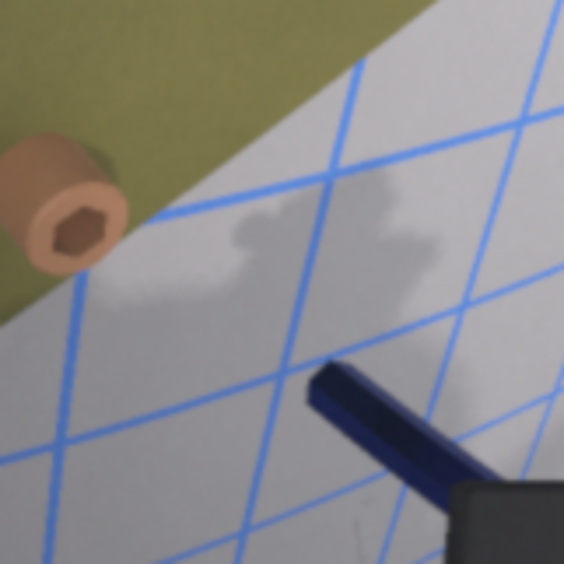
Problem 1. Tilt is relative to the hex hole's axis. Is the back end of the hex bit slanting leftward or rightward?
It slants rightward.
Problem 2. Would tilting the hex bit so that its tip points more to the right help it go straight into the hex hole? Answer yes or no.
yes
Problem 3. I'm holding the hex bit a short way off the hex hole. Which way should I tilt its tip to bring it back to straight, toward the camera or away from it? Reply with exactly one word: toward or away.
toward
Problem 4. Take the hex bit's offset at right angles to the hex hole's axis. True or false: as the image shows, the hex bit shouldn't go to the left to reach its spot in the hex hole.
False
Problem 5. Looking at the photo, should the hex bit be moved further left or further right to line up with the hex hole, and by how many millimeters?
Further left, 7.4 mm
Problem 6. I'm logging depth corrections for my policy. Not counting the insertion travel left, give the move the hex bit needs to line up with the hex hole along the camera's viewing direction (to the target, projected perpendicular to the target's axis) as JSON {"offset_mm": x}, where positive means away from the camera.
{"offset_mm": -20.8}
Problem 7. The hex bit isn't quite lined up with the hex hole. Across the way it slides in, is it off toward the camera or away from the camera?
away
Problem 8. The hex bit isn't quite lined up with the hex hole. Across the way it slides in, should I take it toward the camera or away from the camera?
toward
